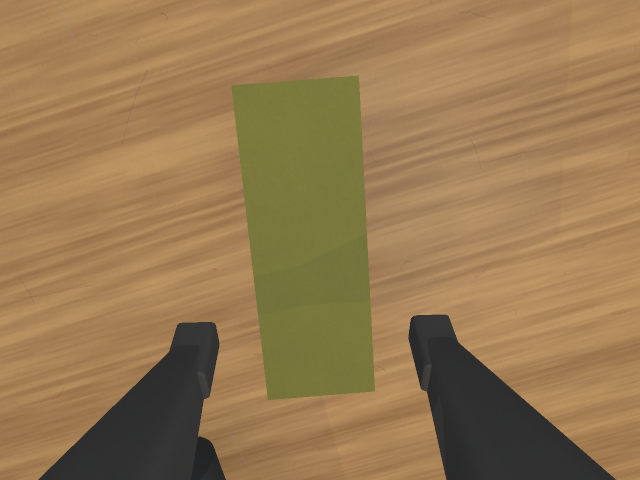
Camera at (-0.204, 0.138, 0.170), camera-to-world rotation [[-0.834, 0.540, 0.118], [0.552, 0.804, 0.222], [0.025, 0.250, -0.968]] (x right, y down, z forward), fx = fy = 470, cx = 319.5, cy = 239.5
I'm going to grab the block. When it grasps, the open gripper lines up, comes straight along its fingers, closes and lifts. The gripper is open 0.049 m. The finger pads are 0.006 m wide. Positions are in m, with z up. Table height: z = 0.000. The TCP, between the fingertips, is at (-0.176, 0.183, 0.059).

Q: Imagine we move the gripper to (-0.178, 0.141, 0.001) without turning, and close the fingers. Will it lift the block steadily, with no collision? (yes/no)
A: no

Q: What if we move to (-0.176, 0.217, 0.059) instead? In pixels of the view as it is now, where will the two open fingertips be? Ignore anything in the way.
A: (293, 428) and (472, 422)

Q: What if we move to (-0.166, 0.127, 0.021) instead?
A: (106, 158) and (264, 154)

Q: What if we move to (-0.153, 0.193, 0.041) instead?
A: (189, 370) and (350, 364)

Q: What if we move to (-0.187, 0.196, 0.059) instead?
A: (281, 349) and (469, 343)

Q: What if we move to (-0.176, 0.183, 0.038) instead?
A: (231, 301) and (394, 296)

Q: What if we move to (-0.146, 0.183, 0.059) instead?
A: (127, 391) and (313, 385)

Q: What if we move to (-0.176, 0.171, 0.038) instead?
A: (207, 271) and (374, 266)
